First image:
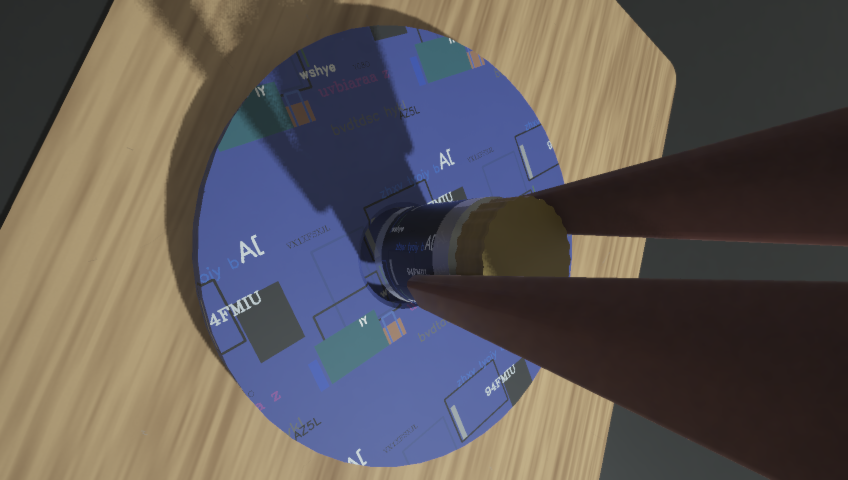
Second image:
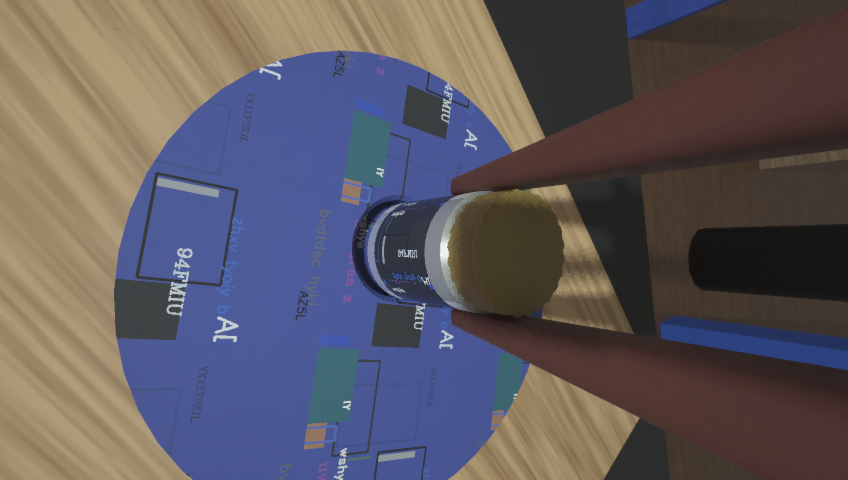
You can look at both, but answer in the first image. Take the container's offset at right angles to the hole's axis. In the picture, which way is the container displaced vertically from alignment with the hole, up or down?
Up
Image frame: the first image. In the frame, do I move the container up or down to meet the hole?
down
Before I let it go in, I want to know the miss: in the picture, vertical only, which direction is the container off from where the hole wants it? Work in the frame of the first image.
Up
